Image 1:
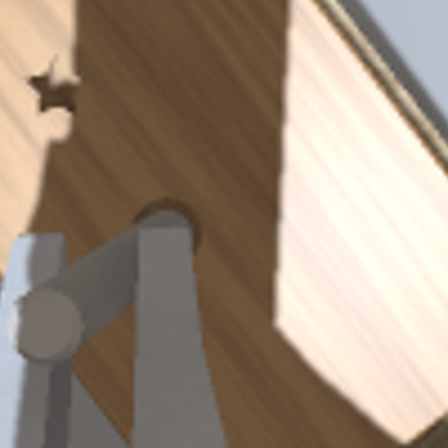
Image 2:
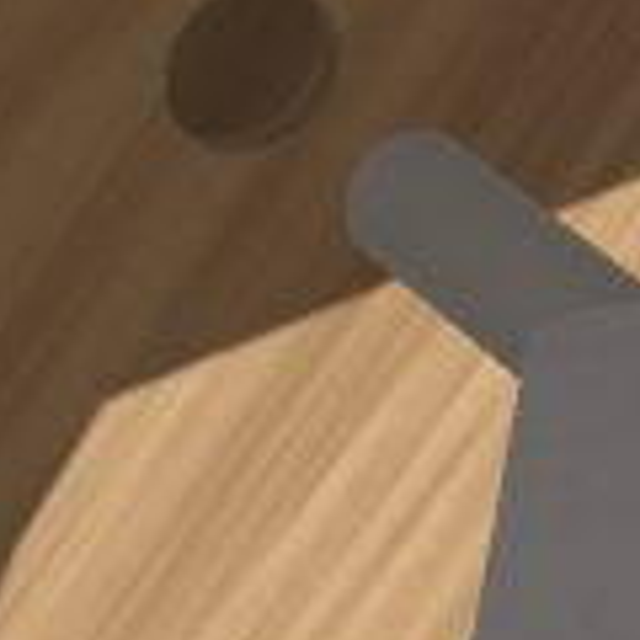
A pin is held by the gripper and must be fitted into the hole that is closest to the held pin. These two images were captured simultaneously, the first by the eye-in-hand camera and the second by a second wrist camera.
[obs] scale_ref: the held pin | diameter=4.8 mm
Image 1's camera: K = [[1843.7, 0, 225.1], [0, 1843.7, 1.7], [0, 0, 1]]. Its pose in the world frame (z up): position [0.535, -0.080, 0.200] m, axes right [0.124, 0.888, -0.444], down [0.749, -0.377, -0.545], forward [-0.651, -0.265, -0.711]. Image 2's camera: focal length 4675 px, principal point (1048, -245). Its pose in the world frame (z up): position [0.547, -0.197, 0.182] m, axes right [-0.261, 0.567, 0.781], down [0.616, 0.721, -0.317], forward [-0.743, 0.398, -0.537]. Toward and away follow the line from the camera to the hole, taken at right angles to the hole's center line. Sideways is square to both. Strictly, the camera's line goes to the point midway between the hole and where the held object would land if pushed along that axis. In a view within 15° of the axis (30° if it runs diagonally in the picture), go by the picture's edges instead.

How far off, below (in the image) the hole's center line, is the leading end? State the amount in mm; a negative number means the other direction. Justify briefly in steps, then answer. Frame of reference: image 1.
Leading end at (167, 236), hole at (166, 233)
Gap along the axis ≈ 10.1 mm
Pushed straight in, it lands at (176, 224)
Its miss has a component of 9.4 px toward the top of the picture
Scale that way ≈ 10.71 px/mm
Offset = 9.4 / 10.71 = 0.9 mm
=> -0.9
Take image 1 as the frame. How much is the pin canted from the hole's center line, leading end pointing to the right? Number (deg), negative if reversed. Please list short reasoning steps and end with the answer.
Leading end at (167, 236)
30 mm back along its center line: (100, 285)
If it were straight, that would be at (135, 286)
The difference has a component of 34.7 px to the left
At about 13.88 px/mm, that's 34.7 / 13.88 = 2.5 mm
Its rear end leans asin(2.5 / 30) = 5° that way, so its leading end points to the right
=> 5
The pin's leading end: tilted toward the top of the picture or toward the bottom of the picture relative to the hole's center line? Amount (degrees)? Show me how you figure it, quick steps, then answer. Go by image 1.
Leading end at (167, 236)
30 mm back along its center line: (100, 285)
If it were straight, that would be at (135, 286)
The difference has a component of 0.0 px toward the bottom of the picture
At about 13.95 px/mm, that's 0.0 / 13.95 = 0.0 mm
Its rear end leans asin(0.0 / 30) = 0° that way
=> 0°
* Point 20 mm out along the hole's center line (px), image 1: (147, 261)
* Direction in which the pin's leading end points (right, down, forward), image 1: [0.13, 0.01, 0.99]
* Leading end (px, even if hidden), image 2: (403, 191)
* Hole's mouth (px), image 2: (252, 66)
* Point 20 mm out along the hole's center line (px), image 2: (506, 300)
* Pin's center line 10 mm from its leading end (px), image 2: (532, 292)
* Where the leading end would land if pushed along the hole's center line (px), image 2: (281, 78)
